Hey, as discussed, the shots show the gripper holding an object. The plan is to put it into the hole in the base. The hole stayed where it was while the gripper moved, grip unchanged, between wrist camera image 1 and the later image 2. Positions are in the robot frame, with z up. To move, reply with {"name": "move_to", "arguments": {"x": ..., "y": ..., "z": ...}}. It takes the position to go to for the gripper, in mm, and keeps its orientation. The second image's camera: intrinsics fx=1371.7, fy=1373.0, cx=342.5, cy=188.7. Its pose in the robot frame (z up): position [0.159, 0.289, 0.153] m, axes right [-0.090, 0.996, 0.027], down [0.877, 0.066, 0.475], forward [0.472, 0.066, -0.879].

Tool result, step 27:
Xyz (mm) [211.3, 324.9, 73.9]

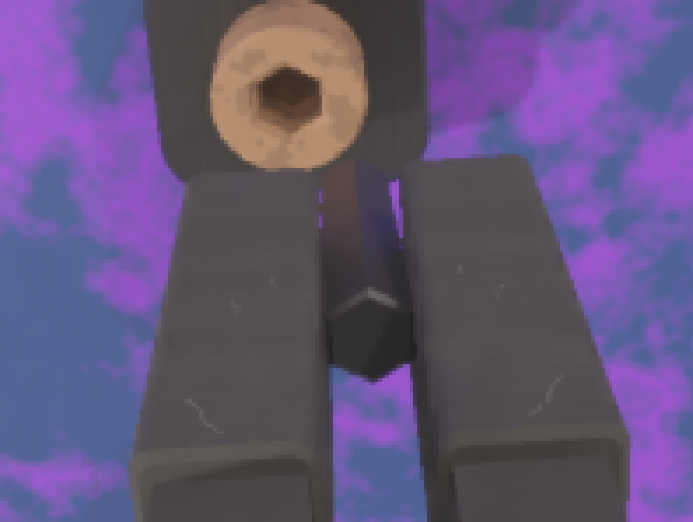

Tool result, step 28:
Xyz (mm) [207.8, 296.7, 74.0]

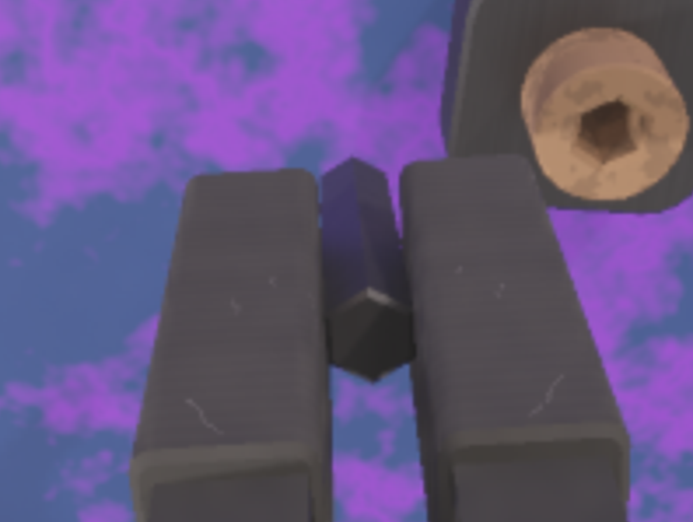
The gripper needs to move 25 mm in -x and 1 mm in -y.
{"name": "move_to", "arguments": {"x": 182.8, "y": 295.7, "z": 74.0}}
